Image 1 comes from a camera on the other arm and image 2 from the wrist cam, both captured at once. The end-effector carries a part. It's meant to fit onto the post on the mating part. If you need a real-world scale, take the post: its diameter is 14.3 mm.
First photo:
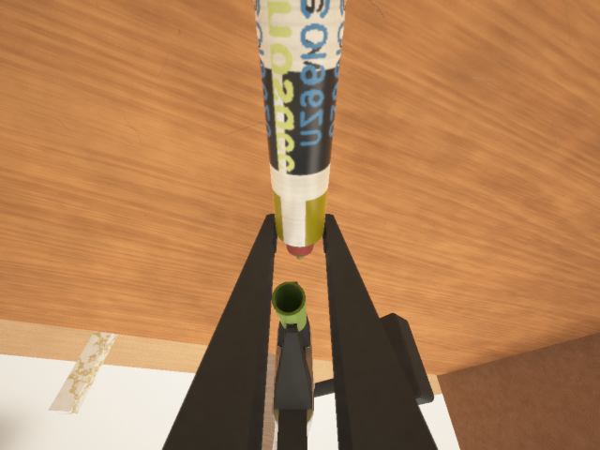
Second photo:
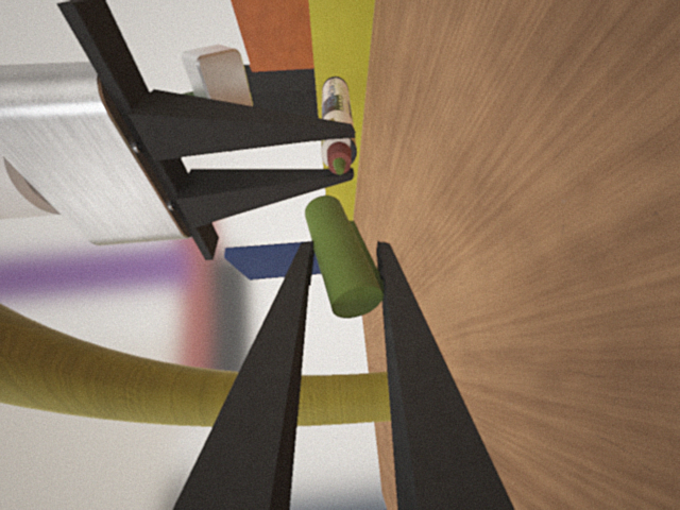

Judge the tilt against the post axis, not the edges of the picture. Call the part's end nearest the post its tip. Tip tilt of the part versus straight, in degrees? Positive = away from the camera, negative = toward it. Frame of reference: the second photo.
+2.2°
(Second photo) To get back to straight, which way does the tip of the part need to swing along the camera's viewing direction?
Toward the camera
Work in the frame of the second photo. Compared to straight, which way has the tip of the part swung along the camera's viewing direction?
Away from the camera
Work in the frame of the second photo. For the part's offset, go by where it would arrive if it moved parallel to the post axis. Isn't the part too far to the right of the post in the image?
No
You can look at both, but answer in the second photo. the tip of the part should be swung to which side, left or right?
right
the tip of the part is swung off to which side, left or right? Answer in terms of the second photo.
left
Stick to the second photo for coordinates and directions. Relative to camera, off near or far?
Far
